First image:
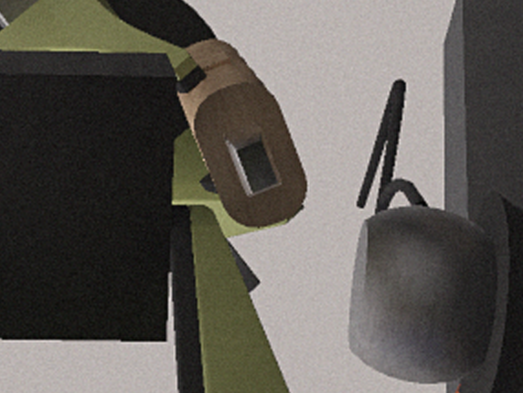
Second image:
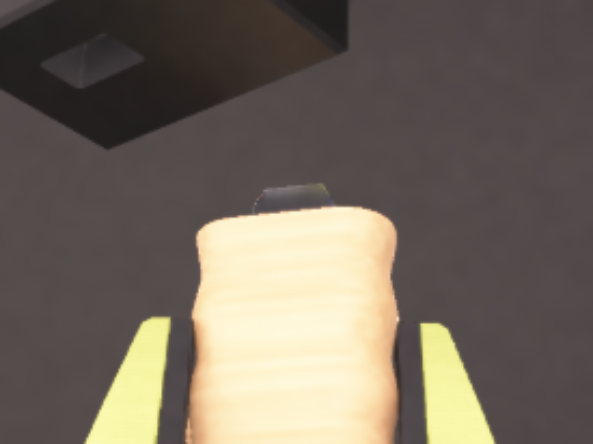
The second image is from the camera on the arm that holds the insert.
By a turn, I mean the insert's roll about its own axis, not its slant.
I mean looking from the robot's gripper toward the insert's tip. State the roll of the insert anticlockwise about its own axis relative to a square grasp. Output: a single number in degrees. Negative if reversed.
15
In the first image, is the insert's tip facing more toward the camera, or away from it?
toward
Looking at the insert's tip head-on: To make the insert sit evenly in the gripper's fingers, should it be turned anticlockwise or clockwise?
anticlockwise
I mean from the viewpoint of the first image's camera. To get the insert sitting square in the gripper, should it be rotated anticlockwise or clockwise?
anticlockwise
